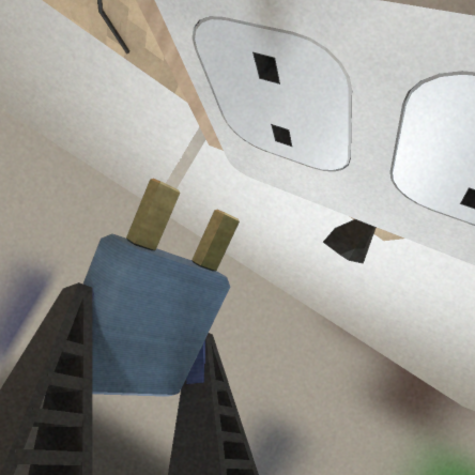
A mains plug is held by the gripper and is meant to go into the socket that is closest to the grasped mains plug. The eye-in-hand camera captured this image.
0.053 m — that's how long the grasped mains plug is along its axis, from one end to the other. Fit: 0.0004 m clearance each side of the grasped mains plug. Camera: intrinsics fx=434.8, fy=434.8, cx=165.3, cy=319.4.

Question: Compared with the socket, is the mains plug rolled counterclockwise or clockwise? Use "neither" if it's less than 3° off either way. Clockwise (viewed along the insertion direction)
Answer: counterclockwise

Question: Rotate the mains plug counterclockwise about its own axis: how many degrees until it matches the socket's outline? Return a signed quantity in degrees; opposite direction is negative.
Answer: -20

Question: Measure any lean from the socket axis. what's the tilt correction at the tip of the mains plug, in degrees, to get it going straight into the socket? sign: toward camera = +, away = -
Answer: -13°

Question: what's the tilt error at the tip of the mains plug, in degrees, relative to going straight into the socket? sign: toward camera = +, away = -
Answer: +13°

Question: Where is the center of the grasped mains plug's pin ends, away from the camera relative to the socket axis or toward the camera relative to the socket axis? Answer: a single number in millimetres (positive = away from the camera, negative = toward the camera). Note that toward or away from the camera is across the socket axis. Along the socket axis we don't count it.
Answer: 11.0

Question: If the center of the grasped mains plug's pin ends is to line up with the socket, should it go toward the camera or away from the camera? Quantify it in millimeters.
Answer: toward, 11.0 mm

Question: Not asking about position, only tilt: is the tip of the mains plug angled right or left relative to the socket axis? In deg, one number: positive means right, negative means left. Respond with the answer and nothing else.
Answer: -7

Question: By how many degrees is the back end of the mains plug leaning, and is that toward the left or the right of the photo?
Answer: 7°, toward the right.
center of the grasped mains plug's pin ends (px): [199, 200]
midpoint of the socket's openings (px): [275, 105]
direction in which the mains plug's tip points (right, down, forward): [0.40, -0.88, -0.25]
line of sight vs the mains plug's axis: 88°

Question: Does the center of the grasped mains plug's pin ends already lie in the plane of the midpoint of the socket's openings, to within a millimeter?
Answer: no
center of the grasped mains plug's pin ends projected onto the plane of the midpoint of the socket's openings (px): [248, 117]
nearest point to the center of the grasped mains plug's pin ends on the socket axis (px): [220, 197]
